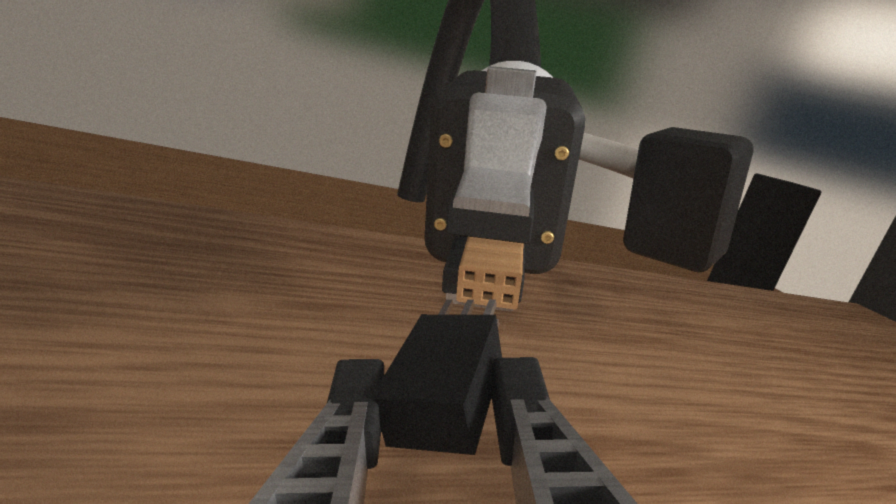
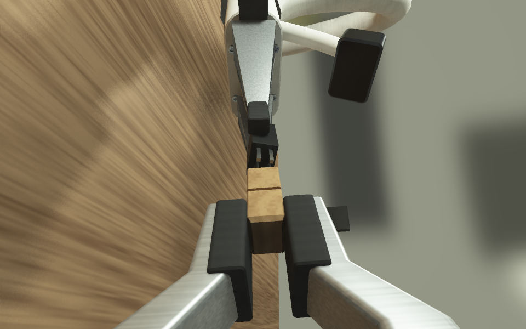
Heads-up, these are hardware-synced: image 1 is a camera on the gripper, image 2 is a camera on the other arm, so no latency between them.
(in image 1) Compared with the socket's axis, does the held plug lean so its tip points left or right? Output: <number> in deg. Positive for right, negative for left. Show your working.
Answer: Tip at (472, 312)
30 mm back along its center line: (433, 401)
If it were straight, that would be at (454, 405)
The difference has a component of 21.1 px left
At about 5.69 px/mm, that's 21.1 / 5.69 = 3.7 mm
Its tail end leans asin(3.7 / 30) = 7° that way, so its tip points right
Answer: 7

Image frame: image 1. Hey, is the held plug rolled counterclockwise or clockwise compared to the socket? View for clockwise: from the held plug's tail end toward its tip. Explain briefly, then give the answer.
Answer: Across its tip, its midline runs from (448, 311) to (497, 312)
Matched to the socket, that would run from (448, 306) to (497, 317)
So it's rolled about 14° counterclockwise
Answer: counterclockwise

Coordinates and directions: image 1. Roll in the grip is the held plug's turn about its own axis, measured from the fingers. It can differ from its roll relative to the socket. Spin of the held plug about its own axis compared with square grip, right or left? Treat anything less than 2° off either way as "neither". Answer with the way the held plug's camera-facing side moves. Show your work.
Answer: Across its tip, its midline runs from (448, 311) to (497, 312)
Square in the fingers, that would run from (448, 308) to (497, 316)
So it's rolled about 11° left
Answer: left

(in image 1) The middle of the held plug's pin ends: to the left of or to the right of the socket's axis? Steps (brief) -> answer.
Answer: Tip at (472, 312), socket at (488, 287)
Gap along the axis ≈ 11.8 mm
Pushed straight in, it lands at (477, 286)
Its miss has a component of 10.8 px left
Scale that way ≈ 4.01 px/mm
Offset = 10.8 / 4.01 = 2.7 mm
Answer: left

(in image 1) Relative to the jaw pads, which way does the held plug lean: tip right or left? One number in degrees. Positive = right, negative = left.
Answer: 18

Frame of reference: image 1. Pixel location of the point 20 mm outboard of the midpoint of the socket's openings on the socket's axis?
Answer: (481, 334)

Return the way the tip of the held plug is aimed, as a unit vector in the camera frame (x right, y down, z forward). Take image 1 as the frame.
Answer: [0.27, -0.40, 0.88]

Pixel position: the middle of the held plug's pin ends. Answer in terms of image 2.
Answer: (262, 172)

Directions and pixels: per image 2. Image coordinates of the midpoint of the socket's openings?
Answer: (263, 185)

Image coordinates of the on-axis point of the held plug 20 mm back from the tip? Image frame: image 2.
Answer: (261, 151)

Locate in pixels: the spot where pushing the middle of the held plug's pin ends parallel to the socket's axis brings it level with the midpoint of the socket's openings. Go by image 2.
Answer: (264, 191)

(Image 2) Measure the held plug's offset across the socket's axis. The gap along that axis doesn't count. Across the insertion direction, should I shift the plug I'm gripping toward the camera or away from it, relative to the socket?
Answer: I should shift it toward the camera.

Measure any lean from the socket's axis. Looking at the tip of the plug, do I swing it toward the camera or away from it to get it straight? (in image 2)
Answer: Away

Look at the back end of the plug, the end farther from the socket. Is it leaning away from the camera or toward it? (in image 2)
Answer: Away
